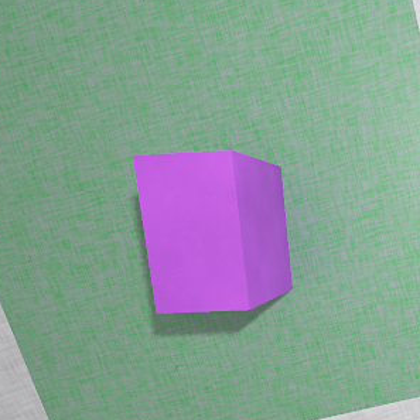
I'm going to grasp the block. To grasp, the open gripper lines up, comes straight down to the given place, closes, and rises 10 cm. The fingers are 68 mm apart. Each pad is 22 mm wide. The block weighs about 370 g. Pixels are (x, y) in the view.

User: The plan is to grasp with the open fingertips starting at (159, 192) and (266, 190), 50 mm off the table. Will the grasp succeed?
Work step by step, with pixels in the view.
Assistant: Way in: clear.
The fingers overlap it by 33 mm from their tips.
Width at the pads: 55 mm
Once gripped, the pads press on it head-on.
Weight: about 370 g
Center of mass: (225, 232), 26 mm horizontally from the middle of where it's gripped
The pads can hold that.
Answer: Yes.
